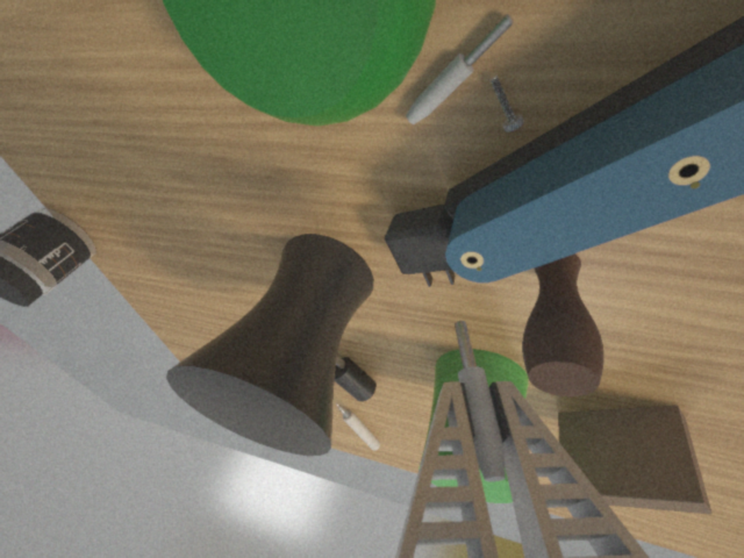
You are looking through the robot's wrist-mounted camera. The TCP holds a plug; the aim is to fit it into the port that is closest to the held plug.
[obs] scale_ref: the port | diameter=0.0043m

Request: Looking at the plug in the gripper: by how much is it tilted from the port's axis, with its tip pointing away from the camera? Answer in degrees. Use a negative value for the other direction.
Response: -3
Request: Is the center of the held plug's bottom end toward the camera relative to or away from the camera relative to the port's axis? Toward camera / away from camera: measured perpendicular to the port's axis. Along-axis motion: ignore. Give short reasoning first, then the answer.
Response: Tip at (460, 322), port at (472, 260)
Gap along the axis ≈ 29.9 mm
Pushed straight in, it lands at (470, 262)
Its miss has a component of 2.2 px away from the camera
Scale that way ≈ 1.93 px/mm
Offset = 2.2 / 1.93 = 1.1 mm
Answer: away
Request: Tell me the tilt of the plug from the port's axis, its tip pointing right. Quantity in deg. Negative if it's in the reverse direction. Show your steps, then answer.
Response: Tip at (460, 322)
30 mm back along its center line: (480, 412)
If it were straight, that would be at (445, 406)
The difference has a component of 36.0 px right
At about 3.77 px/mm, that's 36.0 / 3.77 = 9.5 mm
Its tail end leans asin(9.5 / 30) = 18° that way, so its tip points left
Answer: -18
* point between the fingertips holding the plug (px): (474, 387)
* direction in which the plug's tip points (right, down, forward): [-0.03, -0.76, 0.65]
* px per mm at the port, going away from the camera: 1.9
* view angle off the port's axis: 42°
